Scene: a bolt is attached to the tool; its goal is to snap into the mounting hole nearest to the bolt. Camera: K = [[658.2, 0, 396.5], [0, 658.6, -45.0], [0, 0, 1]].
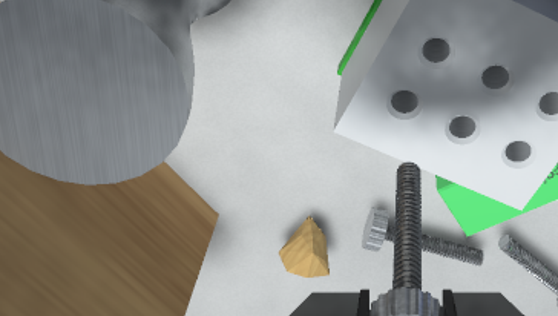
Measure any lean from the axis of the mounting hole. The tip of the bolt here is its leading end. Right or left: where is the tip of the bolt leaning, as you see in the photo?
right
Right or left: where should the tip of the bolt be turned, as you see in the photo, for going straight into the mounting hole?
left
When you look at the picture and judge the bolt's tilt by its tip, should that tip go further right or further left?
The tip should go further left.
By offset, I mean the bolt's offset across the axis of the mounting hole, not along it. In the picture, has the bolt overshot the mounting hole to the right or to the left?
It has overshot to the right.
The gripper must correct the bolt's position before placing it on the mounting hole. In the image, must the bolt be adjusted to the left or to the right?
To the left
